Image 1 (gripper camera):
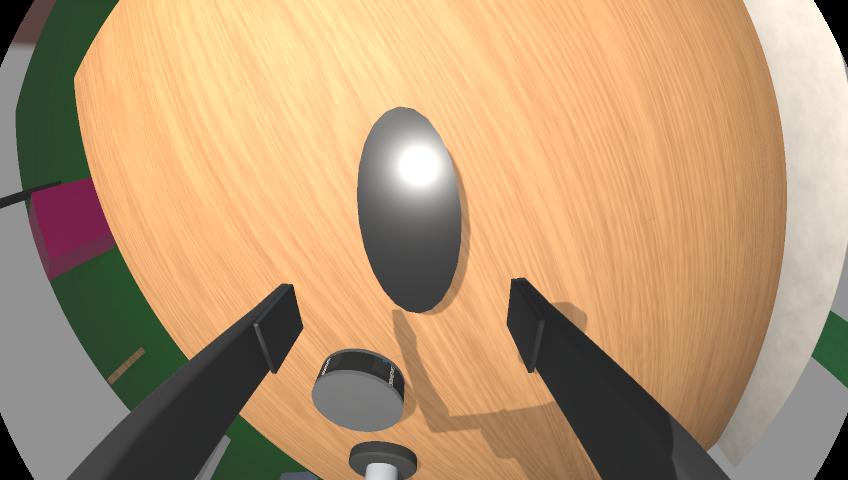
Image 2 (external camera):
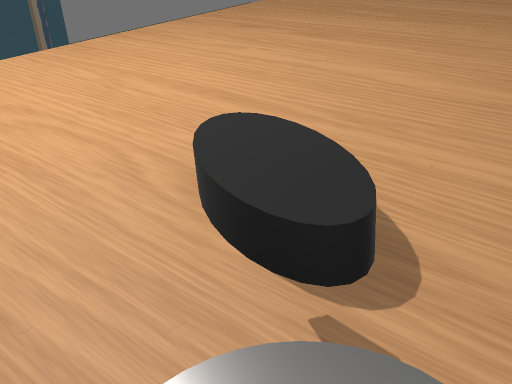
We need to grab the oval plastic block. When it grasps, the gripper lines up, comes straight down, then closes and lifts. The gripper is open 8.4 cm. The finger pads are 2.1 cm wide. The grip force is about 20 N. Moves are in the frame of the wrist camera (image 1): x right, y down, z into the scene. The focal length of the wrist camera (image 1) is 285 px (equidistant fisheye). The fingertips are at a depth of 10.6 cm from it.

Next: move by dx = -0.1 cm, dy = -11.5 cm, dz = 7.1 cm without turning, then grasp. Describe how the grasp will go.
It slips out as the fingers close.

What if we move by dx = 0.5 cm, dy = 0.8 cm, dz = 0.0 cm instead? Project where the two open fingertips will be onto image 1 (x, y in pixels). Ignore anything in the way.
(311, 326) and (519, 321)

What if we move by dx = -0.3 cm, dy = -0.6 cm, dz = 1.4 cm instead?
(304, 287) and (491, 283)

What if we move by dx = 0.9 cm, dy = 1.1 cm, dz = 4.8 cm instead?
(348, 307) and (497, 303)

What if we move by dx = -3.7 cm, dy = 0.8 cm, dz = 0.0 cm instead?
(231, 317) and (413, 325)

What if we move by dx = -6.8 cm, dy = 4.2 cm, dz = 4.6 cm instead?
(243, 345) and (363, 355)

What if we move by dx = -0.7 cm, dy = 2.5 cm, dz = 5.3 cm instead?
(327, 327) and (468, 325)

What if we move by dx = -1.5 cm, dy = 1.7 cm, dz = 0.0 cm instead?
(271, 342) and (468, 346)

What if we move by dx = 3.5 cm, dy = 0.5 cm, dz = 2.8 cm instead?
(390, 306) and (555, 297)
